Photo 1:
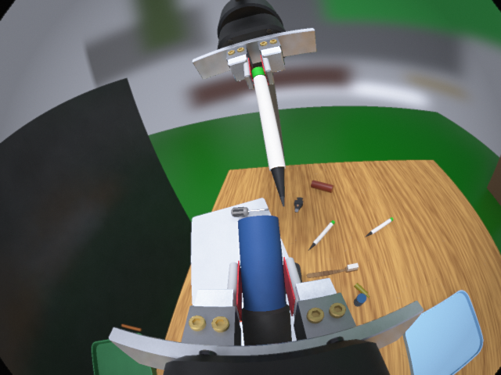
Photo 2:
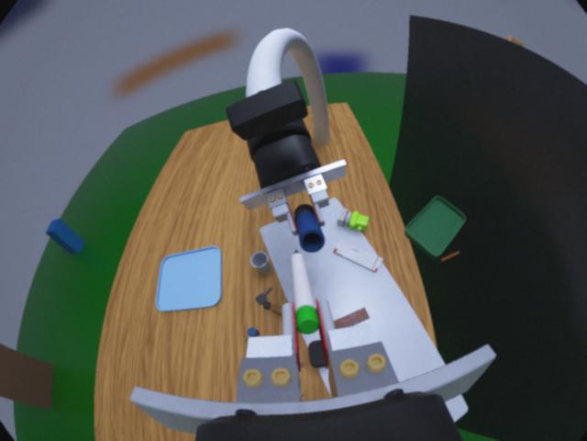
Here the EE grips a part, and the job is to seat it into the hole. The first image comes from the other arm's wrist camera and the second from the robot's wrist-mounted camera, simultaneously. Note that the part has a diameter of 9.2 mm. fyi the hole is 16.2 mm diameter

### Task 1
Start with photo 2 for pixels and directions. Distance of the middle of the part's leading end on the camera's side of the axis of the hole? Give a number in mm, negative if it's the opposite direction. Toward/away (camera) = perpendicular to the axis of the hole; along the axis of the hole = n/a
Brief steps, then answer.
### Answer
Photo 2: leading end at [296, 250], hole at [312, 241]
Photo 1: leading end at [283, 206], hole at [258, 220]
Let g be the gap along the axis, d the offset away from photo 2's camera, and s the offset to the right in photo 2
s ≈ -14.2 mm
In photo 2 it looks 3.2 mm out along the axis: 0.46 g + 0.89 d + 0.08 s = 3.2
In photo 1 it looks 6.1 mm out along the axis: 0.98 g - 0.21 d - 0.03 s = 6.1
Solving: g = 6.2 mm, d = 1.7 mm
Answer: -1.7
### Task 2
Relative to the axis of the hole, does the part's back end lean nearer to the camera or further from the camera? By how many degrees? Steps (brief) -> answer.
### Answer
If it were straight, the part would be seen about 29° from end-on
It's seen about 18° from end-on
Its back end leans 29 - 18 = 11° nearer to the camera, so its leading end points further from the camera
Answer: nearer, 11 degrees
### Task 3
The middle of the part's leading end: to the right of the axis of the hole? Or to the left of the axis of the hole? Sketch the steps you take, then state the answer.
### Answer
Leading end at [296, 250], hole at [312, 241]
Gap along the axis ≈ 6.2 mm
Pushed straight in, it lands at [295, 246]
Its miss has a component of 17.3 px to the left
Scale that way ≈ 1.22 px/mm
Offset = 17.3 / 1.22 = 14.2 mm
Answer: left
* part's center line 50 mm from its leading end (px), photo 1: [269, 124]
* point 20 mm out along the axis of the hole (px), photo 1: [255, 185]
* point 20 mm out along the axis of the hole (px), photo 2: [315, 253]
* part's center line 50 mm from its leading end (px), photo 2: [300, 276]
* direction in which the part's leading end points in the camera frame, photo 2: [-0.05, -0.18, 0.98]
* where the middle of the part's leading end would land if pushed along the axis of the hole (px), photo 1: [285, 217]
